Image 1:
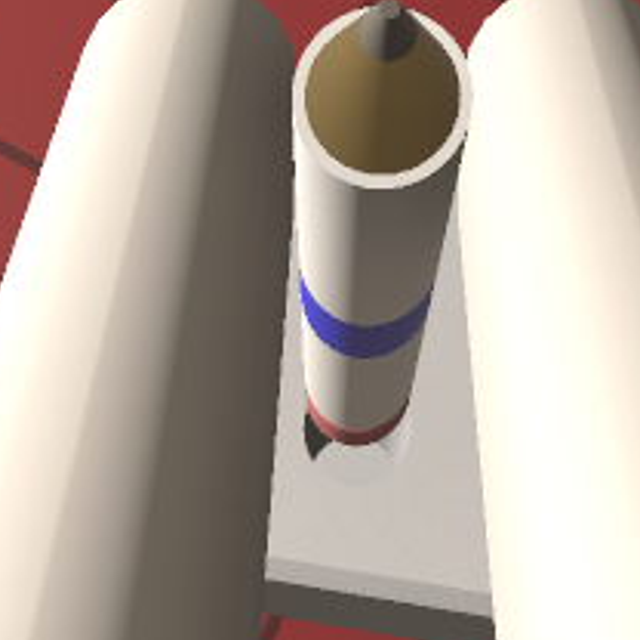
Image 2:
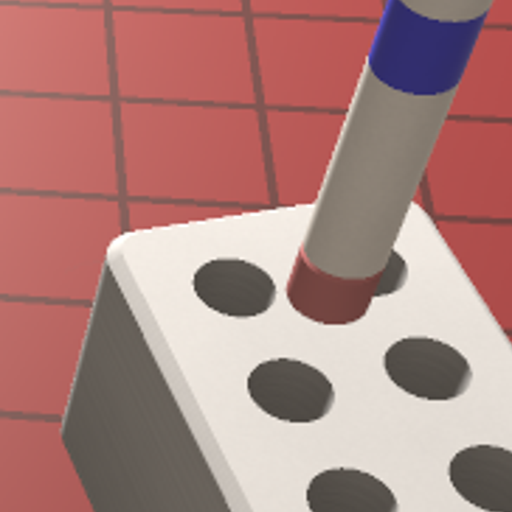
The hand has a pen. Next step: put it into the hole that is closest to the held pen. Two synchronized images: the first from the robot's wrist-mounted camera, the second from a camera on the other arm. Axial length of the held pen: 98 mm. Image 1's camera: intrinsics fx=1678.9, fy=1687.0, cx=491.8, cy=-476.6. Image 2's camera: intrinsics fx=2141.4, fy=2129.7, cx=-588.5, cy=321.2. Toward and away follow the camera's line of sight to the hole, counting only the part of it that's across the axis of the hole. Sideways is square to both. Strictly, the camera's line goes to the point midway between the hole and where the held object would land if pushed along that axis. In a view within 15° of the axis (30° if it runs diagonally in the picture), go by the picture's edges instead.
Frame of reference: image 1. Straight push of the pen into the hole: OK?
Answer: Yes. It's lined up and straight, so push it straight in.
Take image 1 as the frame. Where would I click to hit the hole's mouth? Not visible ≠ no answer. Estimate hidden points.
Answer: [357, 425]
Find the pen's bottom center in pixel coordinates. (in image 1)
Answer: [358, 388]
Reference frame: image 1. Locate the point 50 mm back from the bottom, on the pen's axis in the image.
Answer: [369, 256]
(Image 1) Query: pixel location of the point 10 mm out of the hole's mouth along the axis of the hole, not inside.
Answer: [358, 407]
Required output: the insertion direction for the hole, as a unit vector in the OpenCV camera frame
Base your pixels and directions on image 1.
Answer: [-0.08, 0.60, 0.79]
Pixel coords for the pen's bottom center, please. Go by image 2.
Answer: [325, 300]
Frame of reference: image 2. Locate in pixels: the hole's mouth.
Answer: [290, 390]
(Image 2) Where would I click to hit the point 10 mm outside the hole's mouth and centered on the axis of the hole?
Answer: [309, 342]
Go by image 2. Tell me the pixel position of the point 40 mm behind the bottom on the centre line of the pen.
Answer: [412, 71]
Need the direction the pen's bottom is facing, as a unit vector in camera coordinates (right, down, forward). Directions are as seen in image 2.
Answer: [0.07, 0.65, 0.75]
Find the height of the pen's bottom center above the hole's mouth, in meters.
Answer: 0.0181 m
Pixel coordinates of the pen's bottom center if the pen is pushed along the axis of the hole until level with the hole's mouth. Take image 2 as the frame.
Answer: [291, 388]
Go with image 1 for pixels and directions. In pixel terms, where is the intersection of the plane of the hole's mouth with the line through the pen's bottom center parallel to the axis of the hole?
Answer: [355, 422]
